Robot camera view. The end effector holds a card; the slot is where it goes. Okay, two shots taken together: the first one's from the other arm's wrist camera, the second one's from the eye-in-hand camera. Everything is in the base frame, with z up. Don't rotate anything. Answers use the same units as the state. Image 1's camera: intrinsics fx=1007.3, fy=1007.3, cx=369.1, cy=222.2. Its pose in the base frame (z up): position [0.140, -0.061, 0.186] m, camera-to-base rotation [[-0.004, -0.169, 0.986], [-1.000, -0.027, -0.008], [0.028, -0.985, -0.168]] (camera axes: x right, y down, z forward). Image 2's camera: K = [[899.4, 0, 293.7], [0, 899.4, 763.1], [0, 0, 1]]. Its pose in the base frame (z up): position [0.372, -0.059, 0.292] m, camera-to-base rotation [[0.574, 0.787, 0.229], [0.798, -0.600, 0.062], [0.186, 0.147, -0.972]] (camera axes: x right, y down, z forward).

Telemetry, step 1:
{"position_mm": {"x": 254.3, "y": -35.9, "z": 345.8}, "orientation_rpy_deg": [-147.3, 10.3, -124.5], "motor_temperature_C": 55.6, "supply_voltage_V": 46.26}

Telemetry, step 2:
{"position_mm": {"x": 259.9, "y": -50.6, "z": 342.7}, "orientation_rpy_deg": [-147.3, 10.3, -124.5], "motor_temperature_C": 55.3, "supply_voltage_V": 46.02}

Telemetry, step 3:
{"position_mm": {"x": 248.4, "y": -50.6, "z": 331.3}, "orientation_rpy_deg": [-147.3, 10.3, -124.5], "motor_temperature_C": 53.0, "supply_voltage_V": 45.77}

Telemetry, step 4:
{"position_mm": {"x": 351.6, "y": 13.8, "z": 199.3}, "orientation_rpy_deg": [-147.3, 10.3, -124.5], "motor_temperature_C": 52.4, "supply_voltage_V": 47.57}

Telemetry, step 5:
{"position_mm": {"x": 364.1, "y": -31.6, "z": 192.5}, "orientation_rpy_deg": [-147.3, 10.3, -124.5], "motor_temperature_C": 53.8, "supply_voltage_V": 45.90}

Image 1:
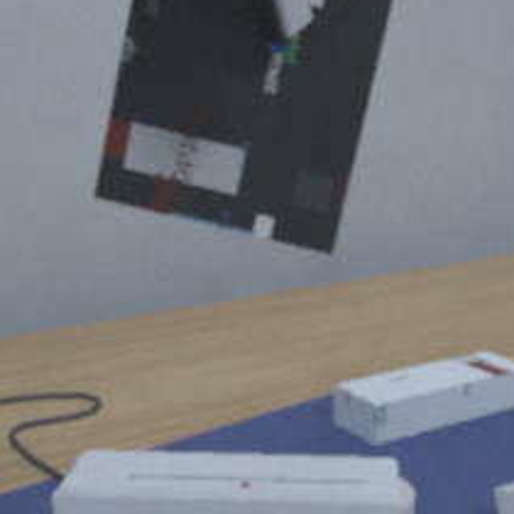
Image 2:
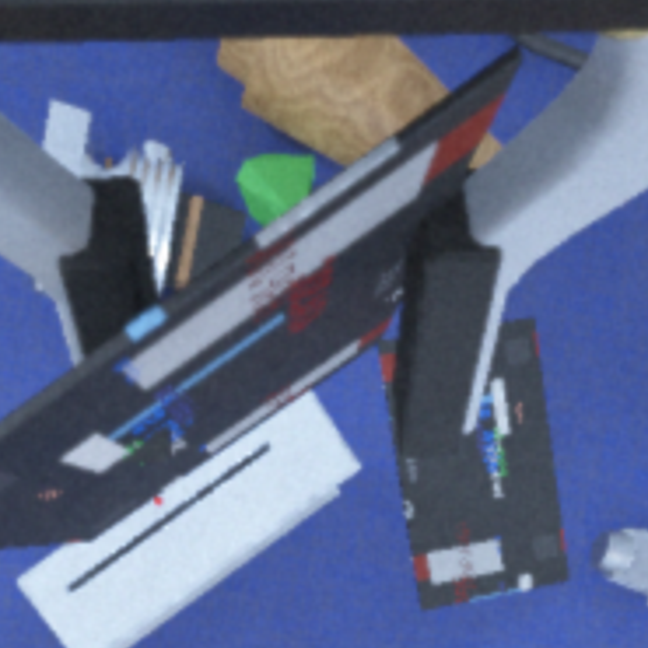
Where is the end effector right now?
{"x": 364.1, "y": -31.6, "z": 192.5}
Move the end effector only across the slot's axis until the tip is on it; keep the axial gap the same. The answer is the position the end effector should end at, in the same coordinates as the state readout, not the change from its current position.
{"x": 364.1, "y": -39.6, "z": 192.5}
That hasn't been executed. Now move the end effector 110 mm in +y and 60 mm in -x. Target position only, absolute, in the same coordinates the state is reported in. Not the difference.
{"x": 304.1, "y": 78.4, "z": 192.5}
